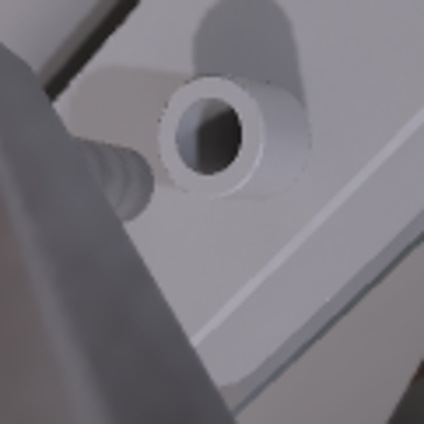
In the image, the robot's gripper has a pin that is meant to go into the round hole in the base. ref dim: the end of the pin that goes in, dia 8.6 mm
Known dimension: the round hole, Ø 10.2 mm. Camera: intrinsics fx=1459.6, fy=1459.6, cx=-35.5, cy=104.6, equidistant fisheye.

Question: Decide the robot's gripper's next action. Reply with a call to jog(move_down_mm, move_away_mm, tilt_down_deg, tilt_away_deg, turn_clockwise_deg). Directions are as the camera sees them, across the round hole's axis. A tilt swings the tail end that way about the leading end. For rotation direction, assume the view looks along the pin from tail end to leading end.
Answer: jog(-6.8, 6.3, 3, 5, 0)
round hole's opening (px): [208, 136]
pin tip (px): [120, 185]
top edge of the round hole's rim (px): [211, 97]
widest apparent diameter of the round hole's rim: 78 px
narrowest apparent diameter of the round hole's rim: 66 px
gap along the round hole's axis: 29 mm
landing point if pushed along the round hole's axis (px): [245, 192]
